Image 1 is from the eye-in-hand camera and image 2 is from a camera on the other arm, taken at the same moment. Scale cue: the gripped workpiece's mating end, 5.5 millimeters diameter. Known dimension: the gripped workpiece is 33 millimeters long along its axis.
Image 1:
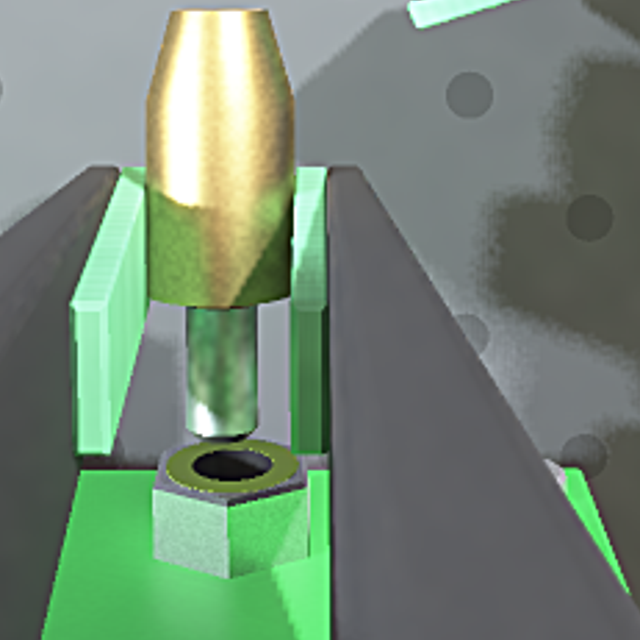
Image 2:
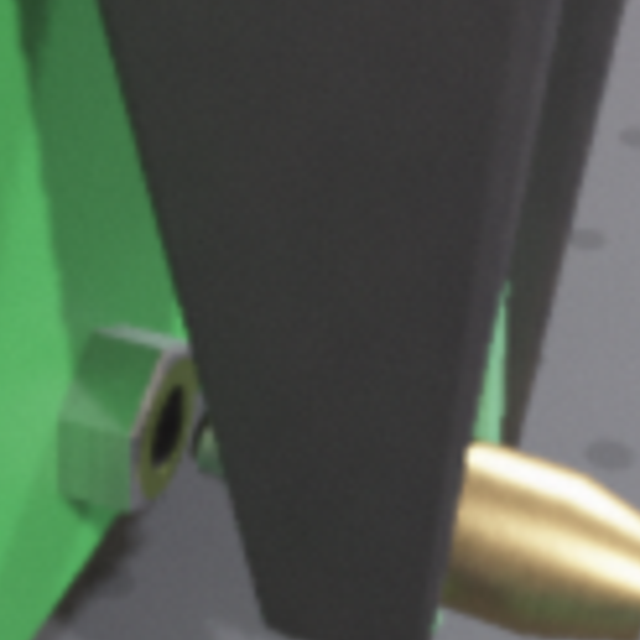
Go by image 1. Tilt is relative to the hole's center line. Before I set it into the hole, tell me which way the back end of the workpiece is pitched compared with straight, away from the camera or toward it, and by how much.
Away from the camera by 6°
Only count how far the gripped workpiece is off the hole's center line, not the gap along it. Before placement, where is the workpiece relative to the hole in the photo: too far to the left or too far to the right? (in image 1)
It's too far to the left.
